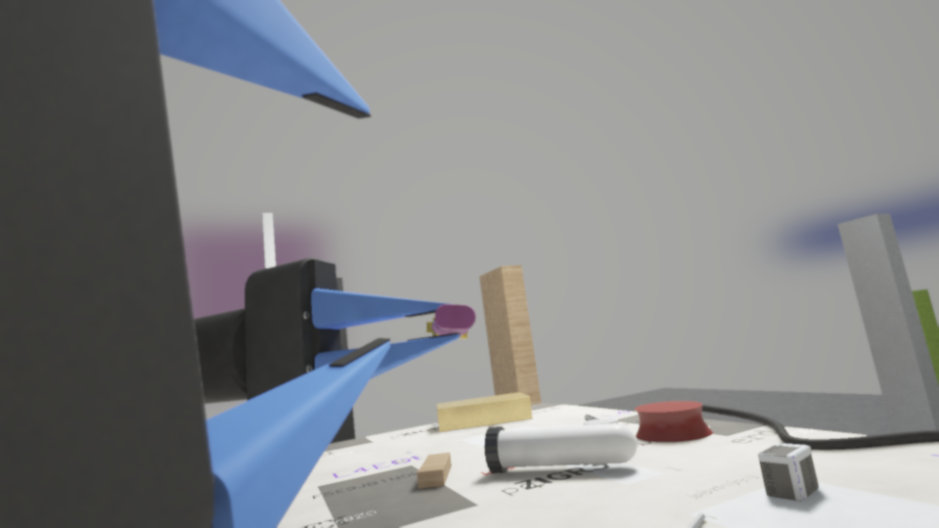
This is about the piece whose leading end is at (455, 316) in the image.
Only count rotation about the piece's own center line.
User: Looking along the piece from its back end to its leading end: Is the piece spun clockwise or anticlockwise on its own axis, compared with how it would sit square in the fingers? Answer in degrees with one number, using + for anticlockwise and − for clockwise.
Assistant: 8
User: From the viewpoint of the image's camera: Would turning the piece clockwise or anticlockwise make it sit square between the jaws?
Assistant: Anticlockwise
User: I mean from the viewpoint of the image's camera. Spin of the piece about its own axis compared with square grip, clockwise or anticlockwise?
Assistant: Clockwise
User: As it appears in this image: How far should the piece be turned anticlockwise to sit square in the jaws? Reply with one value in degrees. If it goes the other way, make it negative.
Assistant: 8
